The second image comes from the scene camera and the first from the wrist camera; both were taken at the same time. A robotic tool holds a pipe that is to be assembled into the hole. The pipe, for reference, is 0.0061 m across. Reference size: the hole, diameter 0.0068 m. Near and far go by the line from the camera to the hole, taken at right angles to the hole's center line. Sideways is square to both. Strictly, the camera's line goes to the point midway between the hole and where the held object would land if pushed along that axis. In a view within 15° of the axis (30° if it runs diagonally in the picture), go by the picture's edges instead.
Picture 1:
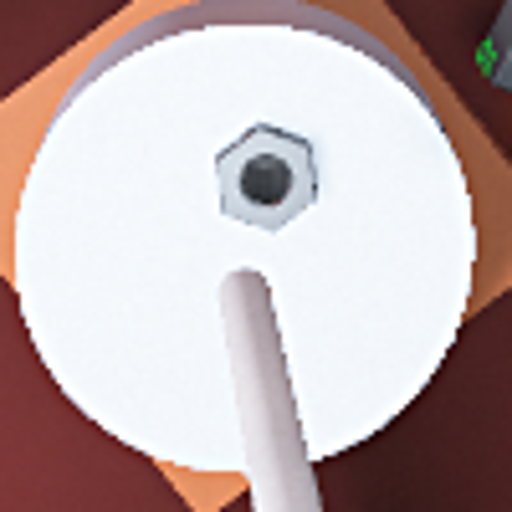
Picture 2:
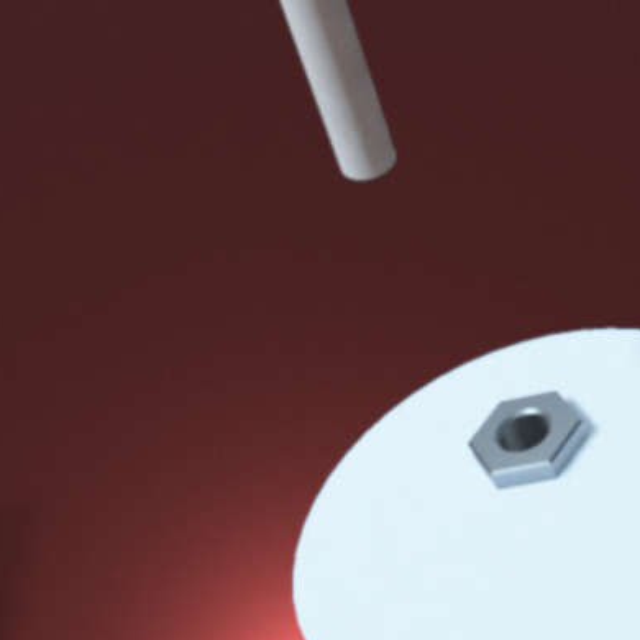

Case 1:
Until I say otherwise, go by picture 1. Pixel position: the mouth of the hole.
[266, 181]
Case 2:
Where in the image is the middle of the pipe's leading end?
[243, 291]
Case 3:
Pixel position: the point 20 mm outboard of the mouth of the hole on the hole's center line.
[267, 228]
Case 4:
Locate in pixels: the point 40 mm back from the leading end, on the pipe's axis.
[283, 485]
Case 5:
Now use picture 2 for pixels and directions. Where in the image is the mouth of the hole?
[523, 430]
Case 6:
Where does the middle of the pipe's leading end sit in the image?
[368, 161]
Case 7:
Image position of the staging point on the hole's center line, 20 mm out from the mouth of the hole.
[470, 314]
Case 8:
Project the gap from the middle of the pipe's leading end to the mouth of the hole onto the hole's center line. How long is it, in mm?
44.0 mm
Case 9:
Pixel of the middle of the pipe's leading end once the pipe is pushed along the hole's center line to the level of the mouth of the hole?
[500, 438]
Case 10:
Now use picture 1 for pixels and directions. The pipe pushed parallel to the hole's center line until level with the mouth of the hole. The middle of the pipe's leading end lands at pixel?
[243, 177]
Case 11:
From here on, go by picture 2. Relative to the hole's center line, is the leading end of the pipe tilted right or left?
left
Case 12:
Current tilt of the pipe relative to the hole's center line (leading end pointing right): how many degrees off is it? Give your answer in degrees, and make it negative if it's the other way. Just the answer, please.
-5
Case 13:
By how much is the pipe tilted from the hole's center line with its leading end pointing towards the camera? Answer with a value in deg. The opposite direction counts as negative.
-6
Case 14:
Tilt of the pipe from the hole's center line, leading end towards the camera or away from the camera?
away
